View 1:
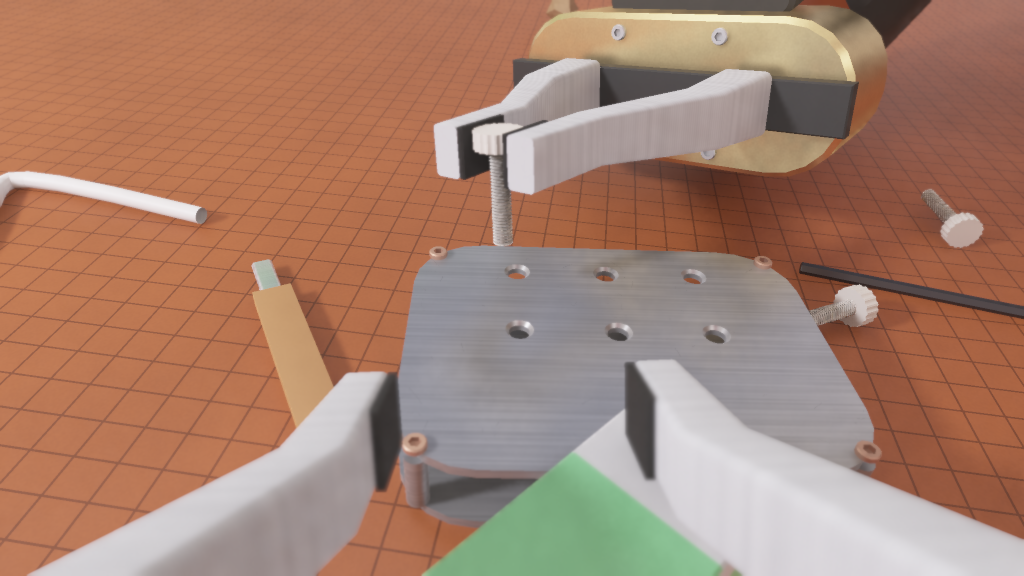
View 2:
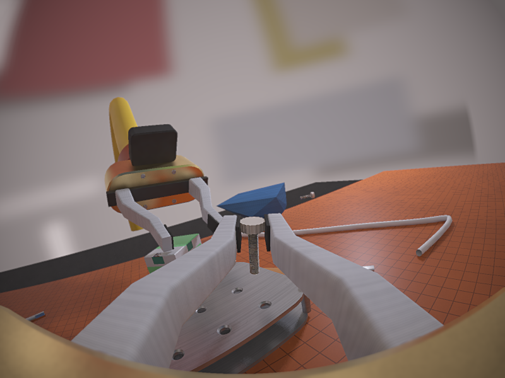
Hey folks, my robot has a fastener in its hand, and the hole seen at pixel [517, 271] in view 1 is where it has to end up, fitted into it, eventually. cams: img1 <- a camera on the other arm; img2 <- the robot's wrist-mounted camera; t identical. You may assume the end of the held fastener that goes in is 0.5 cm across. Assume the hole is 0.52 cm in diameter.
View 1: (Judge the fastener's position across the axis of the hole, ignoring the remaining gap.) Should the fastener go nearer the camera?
No
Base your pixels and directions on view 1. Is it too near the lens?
Yes
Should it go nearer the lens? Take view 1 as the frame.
No
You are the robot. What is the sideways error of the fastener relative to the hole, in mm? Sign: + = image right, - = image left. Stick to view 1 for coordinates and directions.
-4.0 mm
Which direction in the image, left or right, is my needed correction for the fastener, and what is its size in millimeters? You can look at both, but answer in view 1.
Right, 4.0 mm
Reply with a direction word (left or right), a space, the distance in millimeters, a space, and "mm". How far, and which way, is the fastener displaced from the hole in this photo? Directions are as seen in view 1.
left 4.0 mm
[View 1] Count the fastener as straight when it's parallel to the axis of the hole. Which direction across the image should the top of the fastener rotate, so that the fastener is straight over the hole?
Right
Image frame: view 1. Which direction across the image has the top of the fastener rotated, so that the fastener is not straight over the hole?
Left
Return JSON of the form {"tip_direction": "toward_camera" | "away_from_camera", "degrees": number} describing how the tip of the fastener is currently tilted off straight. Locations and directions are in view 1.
{"tip_direction": "toward_camera", "degrees": 10}
